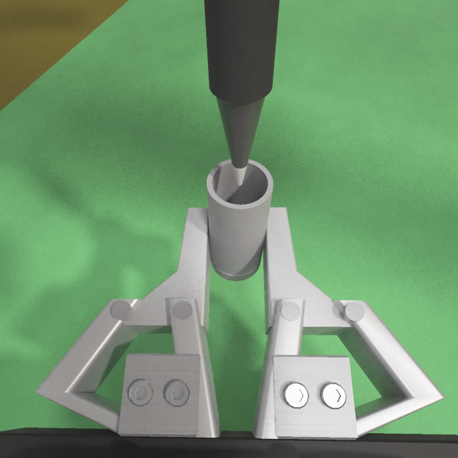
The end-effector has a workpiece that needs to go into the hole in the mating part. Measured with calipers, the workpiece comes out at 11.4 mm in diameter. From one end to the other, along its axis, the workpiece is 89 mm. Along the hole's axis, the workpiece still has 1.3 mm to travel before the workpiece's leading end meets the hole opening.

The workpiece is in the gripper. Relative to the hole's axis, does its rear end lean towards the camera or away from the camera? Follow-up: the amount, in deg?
5° away
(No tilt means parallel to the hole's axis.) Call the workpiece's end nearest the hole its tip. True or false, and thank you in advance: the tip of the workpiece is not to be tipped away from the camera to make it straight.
False
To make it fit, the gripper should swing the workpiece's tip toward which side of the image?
Left
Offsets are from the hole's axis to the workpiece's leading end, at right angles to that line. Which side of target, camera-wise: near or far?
Near.
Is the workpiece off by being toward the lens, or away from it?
Toward the lens, 1.5 mm.
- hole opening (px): [239, 182]
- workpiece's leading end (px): [239, 183]
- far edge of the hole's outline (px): [241, 161]
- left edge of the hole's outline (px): [212, 181]
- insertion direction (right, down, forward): [0.00, 0.55, 0.84]
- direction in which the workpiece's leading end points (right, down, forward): [0.02, 0.62, 0.78]
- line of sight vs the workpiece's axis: 46°
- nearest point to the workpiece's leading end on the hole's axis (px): [240, 178]
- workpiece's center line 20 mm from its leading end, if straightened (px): [243, 112]
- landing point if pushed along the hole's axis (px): [239, 187]
